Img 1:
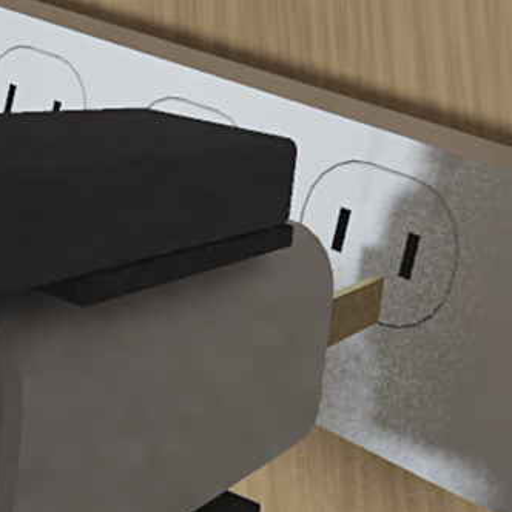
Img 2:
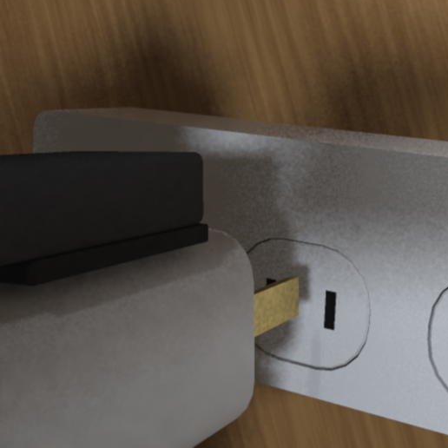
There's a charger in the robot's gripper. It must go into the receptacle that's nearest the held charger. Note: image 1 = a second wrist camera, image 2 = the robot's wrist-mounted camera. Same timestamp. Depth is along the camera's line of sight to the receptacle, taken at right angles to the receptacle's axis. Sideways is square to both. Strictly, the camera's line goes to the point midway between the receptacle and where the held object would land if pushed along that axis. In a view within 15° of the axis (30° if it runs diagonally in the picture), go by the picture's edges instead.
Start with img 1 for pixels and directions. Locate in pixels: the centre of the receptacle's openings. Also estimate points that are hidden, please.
[374, 242]
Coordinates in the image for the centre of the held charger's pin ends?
[340, 286]
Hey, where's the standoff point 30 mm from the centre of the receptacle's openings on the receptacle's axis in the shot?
[225, 280]
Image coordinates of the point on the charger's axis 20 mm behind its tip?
[234, 329]
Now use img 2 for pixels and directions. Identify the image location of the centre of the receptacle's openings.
[299, 303]
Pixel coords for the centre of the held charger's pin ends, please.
[264, 291]
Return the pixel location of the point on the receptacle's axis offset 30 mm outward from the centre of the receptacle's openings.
[178, 372]
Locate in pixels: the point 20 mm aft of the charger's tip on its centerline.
[176, 327]
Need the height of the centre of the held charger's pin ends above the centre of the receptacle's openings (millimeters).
8.7
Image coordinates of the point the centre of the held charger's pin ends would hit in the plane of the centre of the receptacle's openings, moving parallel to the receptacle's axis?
[293, 277]
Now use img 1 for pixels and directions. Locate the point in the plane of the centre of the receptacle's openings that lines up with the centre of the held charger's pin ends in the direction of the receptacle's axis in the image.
[376, 275]
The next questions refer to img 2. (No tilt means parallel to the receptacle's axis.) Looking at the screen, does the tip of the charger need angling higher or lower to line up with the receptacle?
Higher
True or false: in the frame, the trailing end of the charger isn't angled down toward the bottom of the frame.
True
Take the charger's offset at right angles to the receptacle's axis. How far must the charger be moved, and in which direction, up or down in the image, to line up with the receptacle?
4.7 mm down
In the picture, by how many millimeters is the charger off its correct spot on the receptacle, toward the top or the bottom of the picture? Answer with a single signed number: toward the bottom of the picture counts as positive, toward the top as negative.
-4.7 mm
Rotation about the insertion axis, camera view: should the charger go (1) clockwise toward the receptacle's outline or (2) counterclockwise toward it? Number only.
1
